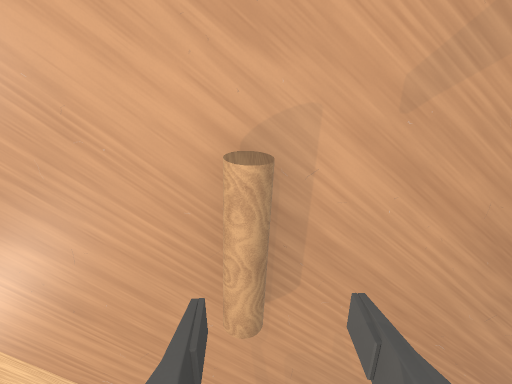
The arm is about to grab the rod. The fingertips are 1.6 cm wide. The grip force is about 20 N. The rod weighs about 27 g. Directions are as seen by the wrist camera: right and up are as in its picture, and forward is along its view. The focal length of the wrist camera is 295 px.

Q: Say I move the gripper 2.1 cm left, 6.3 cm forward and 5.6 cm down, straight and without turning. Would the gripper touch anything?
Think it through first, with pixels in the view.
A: Path of the gripper's tip: (278, 312) to (232, 366)
Height above the table: 6.7 cm to 3.0 cm
Nothing is in the way.
Answer: No

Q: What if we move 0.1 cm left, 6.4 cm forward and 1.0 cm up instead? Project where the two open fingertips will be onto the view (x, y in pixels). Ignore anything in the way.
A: (223, 249) and (310, 246)

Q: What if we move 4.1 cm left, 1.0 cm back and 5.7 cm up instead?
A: (69, 142) and (229, 139)
